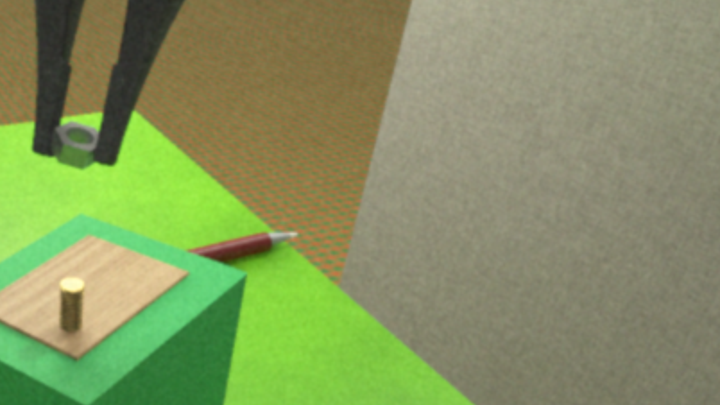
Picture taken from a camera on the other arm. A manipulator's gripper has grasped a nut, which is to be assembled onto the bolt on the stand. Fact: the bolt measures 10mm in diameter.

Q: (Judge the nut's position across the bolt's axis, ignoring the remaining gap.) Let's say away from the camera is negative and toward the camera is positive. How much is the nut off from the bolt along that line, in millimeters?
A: +2.1 mm
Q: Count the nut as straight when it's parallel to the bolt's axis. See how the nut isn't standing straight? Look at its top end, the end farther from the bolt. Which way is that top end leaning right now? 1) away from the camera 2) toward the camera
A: 2
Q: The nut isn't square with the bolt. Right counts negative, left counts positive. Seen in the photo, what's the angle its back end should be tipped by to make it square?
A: 14°
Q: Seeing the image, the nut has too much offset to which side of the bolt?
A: The left
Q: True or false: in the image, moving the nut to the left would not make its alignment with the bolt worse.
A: False
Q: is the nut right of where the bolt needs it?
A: no
